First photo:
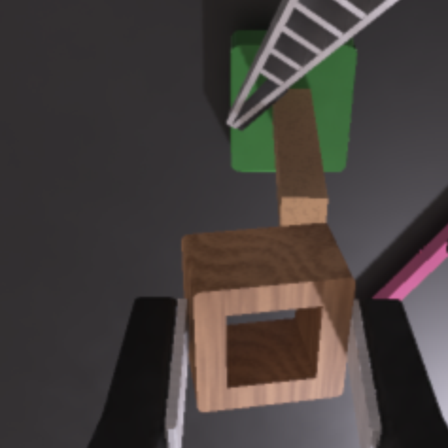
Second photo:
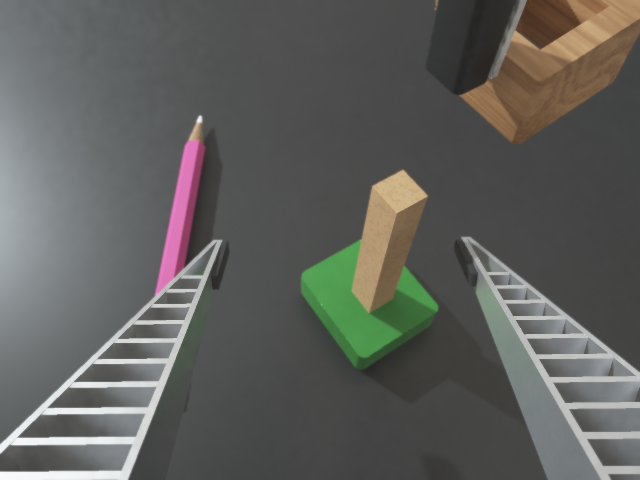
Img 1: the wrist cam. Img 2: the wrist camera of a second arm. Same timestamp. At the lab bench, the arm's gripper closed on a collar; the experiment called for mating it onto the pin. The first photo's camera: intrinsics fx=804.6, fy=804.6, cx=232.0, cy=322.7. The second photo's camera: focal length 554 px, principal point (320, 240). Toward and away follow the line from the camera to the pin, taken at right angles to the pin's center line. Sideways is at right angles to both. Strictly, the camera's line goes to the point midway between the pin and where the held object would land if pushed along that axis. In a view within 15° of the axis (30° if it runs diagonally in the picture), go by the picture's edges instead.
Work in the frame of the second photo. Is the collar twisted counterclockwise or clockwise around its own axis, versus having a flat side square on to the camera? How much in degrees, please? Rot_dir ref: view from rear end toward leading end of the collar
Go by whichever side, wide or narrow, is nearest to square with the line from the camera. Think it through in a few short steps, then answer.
Across its leading end, its midline runs from (475, 36) to (567, 113)
Square to the camera, that would run from (455, 59) to (586, 87)
So it's rolled about 34° clockwise
=> clockwise, 34°
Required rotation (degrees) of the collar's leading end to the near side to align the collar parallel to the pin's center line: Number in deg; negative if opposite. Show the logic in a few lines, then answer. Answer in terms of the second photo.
If it were straight, the collar would be seen about 53° from end-on
It's seen about 45° from end-on
Its rear end leans 53 - 45 = 8° to the near side, so its leading end points to the far side
=> 8
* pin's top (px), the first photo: (303, 217)
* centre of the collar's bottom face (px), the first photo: (254, 288)
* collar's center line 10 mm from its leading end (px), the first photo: (264, 319)
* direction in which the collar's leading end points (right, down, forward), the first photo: [-0.16, -0.62, 0.77]
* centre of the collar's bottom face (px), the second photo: (519, 72)
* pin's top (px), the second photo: (400, 191)
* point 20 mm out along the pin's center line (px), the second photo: (412, 143)
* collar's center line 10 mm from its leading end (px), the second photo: (530, 37)
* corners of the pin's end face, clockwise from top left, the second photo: (372, 186), (403, 169), (427, 196), (396, 213)
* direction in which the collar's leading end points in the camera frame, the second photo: [0.09, 0.45, 0.89]
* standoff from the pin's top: 46.7 mm
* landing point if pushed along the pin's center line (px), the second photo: (462, 201)
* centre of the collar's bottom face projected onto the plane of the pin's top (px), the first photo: (252, 172)
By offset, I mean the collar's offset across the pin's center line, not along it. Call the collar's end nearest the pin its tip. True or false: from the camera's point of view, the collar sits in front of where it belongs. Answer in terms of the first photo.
True
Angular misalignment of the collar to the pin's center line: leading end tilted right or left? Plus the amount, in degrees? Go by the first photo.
left, 10°
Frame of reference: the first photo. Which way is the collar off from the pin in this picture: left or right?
left
